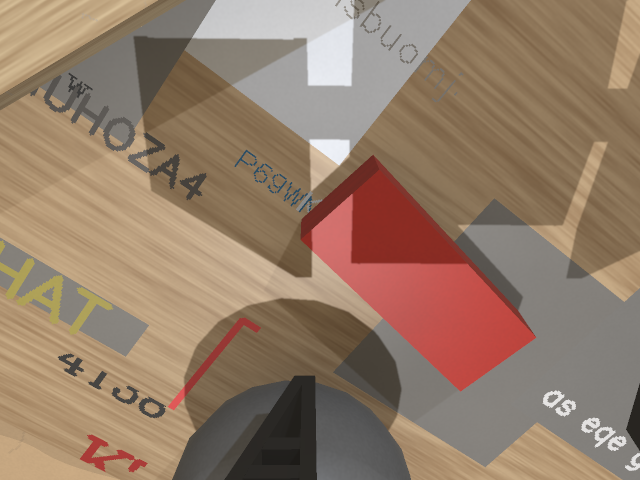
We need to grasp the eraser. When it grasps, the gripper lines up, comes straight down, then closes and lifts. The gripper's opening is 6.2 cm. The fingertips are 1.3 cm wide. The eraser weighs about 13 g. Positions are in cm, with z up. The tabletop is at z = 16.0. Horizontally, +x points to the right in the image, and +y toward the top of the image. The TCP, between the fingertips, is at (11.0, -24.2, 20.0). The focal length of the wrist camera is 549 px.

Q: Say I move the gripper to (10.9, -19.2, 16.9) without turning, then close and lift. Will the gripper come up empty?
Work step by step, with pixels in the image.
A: Open fingertips: (307, 113) and (602, 116)
Their height above the table: 0.9 cm
Way in: clear.
Between the pads: nothing. They close 0.4 cm to the side of it.
Answer: Yes.
